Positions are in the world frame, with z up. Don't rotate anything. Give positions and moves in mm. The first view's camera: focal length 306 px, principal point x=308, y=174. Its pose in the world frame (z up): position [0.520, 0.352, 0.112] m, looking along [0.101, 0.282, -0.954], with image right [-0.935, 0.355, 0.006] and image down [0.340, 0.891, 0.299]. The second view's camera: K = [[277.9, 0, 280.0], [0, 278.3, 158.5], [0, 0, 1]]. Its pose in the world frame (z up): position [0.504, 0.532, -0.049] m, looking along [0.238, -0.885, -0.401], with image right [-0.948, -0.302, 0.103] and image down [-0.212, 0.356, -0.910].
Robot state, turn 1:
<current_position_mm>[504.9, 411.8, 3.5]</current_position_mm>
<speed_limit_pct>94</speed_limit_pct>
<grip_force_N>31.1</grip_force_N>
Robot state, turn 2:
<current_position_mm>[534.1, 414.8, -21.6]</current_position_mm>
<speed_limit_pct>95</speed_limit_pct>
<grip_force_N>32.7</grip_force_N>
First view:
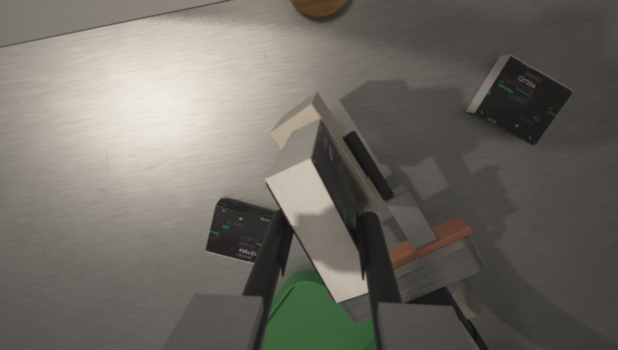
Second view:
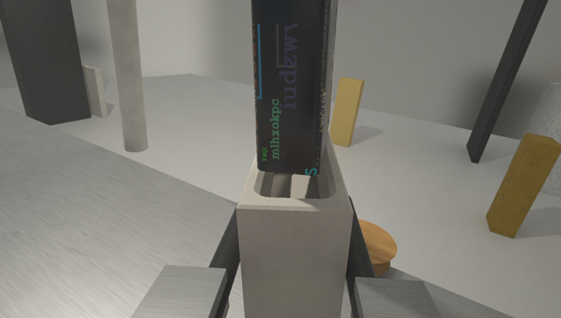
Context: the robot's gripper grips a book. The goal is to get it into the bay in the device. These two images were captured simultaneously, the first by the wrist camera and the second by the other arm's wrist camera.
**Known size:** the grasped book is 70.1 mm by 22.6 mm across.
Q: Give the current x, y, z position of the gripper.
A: [534.1, 414.8, -21.6]

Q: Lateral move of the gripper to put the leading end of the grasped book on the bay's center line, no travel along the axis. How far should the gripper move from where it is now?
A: [1.0, 4.7, -0.3]

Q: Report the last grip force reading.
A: 32.7 N
